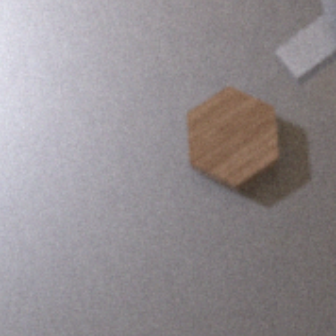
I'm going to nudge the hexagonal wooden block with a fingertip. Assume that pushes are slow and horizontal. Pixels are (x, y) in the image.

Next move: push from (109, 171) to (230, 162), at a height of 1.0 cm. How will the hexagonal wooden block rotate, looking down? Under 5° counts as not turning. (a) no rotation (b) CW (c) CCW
c
